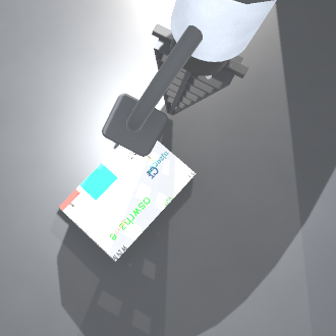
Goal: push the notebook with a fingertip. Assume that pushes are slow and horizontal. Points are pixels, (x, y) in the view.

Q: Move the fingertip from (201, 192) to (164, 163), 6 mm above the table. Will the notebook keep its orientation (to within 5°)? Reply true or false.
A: false
